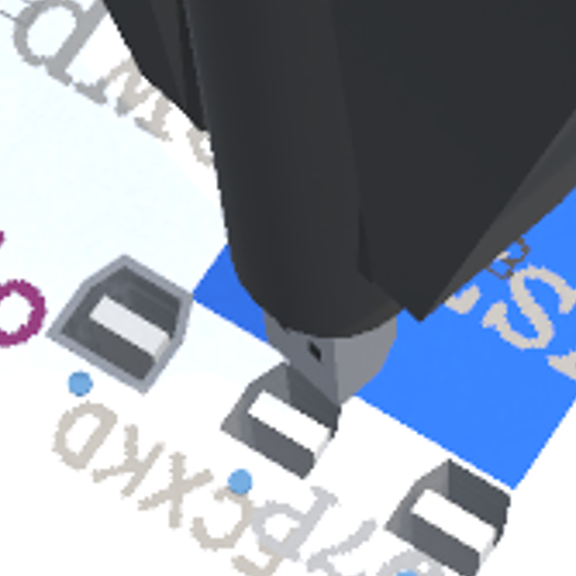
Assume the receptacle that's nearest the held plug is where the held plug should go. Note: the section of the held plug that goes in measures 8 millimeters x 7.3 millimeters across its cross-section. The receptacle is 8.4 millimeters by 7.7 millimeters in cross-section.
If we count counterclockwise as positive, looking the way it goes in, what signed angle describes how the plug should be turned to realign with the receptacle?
12°

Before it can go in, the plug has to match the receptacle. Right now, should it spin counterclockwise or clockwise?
counterclockwise

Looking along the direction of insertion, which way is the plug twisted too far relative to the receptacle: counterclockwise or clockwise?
clockwise

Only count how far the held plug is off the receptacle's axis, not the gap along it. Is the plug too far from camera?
Yes

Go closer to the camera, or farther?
Closer.

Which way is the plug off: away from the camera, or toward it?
away

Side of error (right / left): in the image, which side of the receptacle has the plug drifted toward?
Right

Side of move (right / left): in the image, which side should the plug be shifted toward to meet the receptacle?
Left

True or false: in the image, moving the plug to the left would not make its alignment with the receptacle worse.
True

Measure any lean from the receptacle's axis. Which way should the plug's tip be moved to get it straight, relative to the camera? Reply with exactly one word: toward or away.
away

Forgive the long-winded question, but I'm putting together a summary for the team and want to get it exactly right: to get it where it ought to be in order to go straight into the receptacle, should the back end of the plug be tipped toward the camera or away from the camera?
Toward

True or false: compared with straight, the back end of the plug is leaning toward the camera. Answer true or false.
false
